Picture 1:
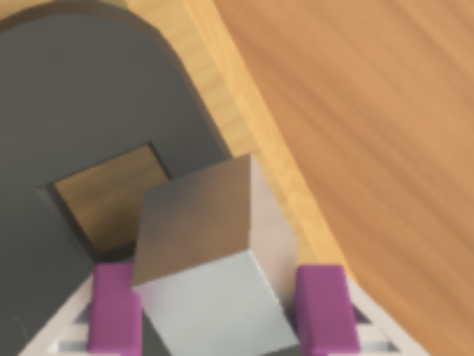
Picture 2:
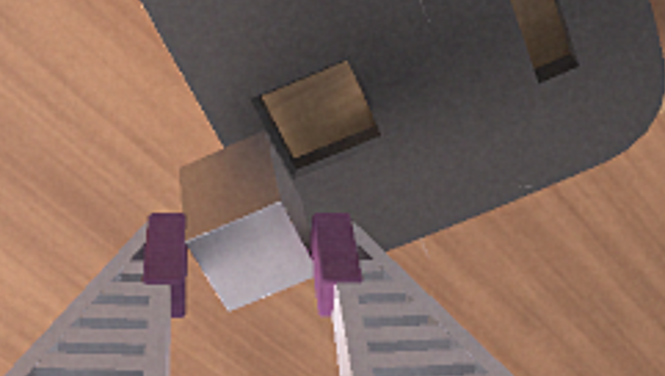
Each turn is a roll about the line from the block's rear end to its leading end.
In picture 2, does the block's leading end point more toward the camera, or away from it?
Away

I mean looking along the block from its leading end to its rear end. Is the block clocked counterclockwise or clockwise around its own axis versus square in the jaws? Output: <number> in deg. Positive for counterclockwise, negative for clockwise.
-25

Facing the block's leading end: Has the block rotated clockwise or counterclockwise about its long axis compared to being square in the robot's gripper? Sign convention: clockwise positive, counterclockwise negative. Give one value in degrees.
25

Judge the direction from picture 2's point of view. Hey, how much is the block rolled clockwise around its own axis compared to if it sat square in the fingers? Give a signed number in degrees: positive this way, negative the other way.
-25
